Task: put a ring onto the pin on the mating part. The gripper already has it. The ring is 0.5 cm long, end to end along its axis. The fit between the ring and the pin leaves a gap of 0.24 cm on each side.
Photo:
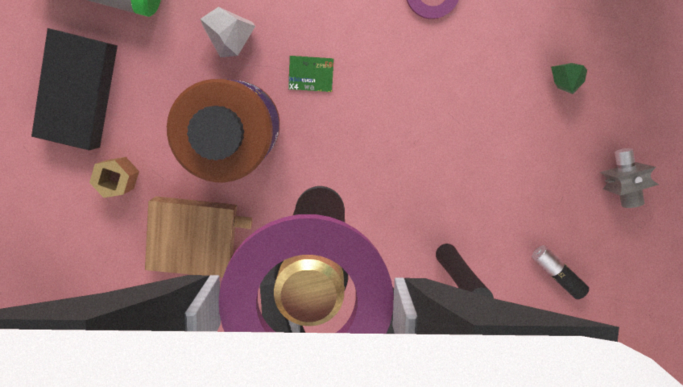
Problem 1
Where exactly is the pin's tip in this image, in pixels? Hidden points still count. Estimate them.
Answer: (308, 296)

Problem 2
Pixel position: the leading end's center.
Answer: (307, 296)

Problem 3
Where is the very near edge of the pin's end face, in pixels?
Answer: (312, 269)

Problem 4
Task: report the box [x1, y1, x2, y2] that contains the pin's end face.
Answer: [281, 269, 336, 322]

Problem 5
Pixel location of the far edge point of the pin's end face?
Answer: (305, 322)

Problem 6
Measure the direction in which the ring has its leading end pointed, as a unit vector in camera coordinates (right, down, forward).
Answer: [-0.07, -0.18, 0.98]

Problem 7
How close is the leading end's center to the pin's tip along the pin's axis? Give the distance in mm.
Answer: 9.7 mm

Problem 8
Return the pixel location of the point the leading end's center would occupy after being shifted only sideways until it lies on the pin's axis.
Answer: (306, 311)

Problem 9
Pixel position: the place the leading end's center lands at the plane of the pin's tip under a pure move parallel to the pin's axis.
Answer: (309, 281)

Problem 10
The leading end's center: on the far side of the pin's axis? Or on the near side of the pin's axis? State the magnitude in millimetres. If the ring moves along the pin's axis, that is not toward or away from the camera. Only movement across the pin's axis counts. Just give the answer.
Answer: near side, 3.8 mm

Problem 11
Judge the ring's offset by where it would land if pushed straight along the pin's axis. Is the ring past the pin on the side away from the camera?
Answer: No

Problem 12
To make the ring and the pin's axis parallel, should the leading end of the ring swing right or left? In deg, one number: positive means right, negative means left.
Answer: 3

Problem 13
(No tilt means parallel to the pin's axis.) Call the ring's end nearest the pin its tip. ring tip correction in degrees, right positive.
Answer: 3

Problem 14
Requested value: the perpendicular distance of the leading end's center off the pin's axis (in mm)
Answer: 3.8 mm
